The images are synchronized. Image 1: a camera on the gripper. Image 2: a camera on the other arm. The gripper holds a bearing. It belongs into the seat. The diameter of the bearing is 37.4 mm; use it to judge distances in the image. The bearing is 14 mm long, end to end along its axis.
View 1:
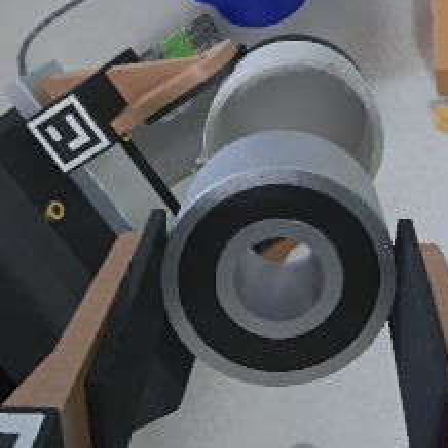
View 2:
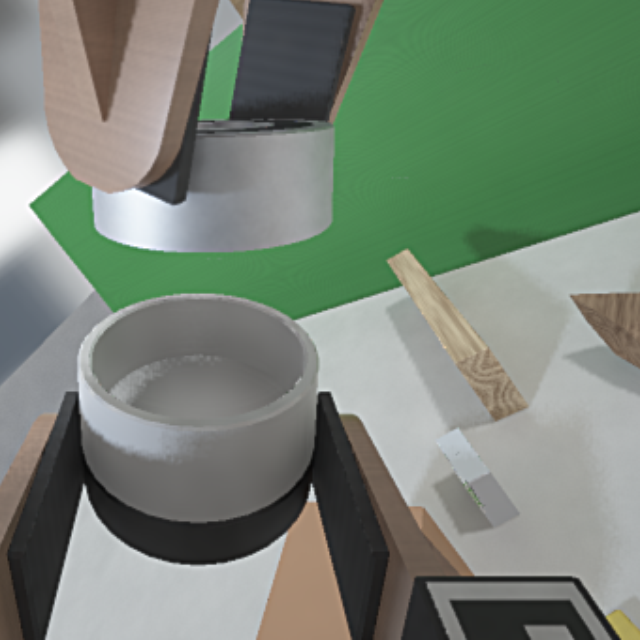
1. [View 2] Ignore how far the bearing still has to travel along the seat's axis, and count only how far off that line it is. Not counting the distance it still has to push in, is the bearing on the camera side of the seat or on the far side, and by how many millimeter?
On the camera side, 4 mm.
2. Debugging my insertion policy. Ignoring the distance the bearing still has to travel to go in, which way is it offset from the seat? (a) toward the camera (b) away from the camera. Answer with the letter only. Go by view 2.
a
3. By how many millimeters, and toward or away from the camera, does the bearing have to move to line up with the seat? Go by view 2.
4 mm away from the camera.
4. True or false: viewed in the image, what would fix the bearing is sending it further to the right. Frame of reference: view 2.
False
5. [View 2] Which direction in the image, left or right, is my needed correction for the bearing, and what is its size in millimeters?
Left, 2 mm
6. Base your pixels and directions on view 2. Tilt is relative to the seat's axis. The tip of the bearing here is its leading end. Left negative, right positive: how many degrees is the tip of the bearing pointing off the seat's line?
2°
